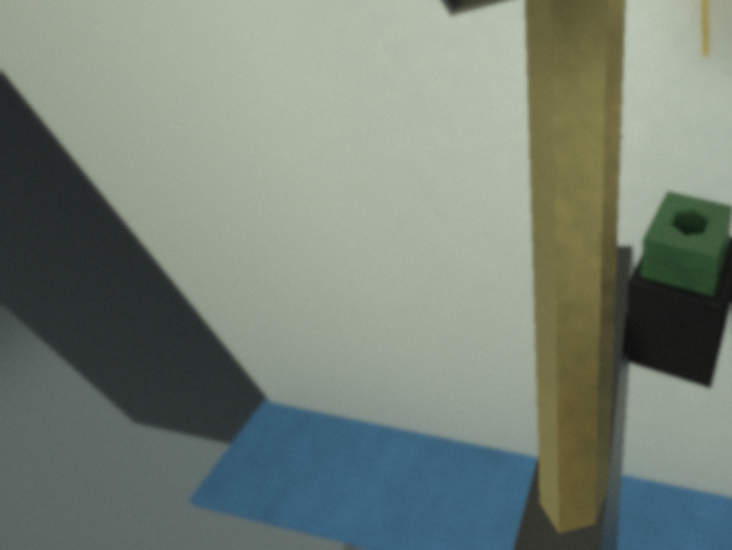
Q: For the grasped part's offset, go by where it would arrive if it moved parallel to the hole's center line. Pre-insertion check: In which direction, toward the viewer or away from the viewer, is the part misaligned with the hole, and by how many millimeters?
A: Toward the viewer, 42.4 mm
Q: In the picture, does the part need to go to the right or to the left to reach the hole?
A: It needs to go to the right.
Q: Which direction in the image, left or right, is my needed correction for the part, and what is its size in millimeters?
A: Right, 10.0 mm
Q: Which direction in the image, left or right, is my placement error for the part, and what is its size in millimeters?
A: Left, 10.0 mm
